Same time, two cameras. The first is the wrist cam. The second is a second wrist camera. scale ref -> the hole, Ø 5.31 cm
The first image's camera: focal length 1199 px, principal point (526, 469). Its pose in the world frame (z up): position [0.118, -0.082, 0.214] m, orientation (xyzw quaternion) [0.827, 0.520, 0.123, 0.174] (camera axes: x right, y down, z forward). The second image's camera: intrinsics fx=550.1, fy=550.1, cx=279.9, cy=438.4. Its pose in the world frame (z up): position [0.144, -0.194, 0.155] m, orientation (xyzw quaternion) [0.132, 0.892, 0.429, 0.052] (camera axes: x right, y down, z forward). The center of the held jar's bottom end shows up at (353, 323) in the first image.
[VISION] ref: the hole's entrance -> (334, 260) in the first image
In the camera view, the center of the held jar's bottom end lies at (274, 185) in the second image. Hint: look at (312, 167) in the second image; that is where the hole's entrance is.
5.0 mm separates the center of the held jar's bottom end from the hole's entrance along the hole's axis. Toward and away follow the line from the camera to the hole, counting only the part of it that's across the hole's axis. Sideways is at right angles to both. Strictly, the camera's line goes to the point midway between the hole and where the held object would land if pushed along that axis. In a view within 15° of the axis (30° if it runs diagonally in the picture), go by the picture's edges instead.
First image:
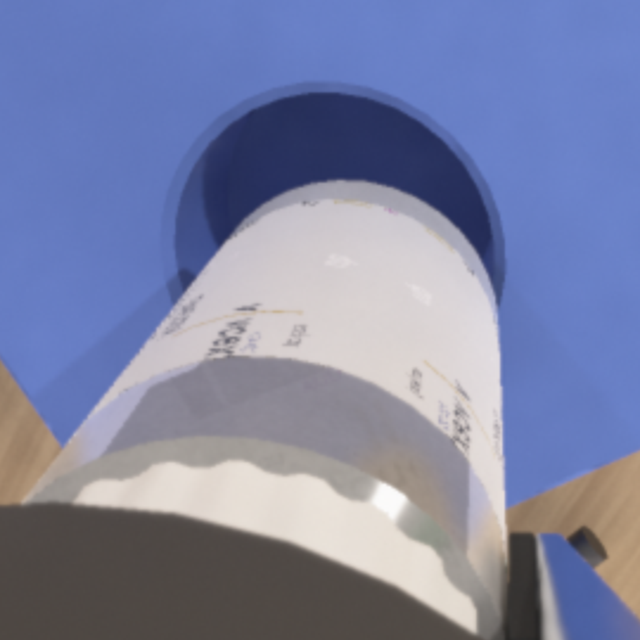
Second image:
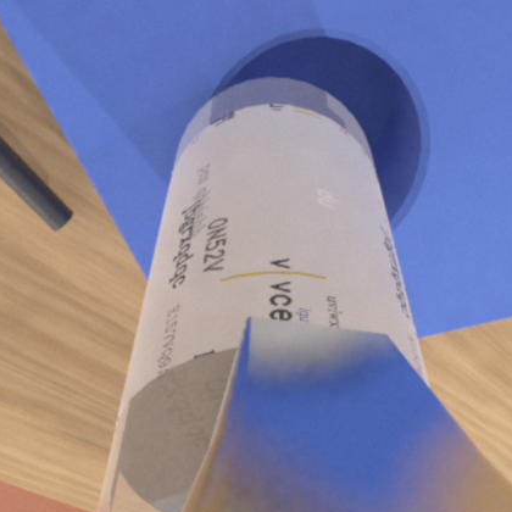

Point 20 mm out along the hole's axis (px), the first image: (317, 295)
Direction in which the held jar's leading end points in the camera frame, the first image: [-0.03, -0.42, 0.91]
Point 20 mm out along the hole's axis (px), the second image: (318, 210)
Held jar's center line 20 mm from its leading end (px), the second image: (274, 230)
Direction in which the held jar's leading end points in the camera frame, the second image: [-0.01, -0.79, 0.62]
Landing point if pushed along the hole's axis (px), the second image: (273, 175)
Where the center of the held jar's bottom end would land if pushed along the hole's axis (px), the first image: (357, 314)
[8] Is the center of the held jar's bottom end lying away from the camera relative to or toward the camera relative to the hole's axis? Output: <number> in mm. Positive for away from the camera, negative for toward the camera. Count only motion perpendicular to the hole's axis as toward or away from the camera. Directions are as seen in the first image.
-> +7.0
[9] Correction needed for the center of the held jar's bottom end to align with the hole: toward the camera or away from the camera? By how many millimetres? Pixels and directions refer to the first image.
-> 7.0 mm toward
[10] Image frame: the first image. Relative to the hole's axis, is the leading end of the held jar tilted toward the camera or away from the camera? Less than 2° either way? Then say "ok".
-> ok
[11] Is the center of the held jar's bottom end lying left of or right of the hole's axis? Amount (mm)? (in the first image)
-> 6.8 mm right
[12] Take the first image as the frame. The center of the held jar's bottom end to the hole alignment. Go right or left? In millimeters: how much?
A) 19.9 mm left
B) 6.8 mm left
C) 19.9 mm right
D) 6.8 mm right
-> B
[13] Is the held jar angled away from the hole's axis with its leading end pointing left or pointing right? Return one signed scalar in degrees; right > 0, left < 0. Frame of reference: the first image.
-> -1
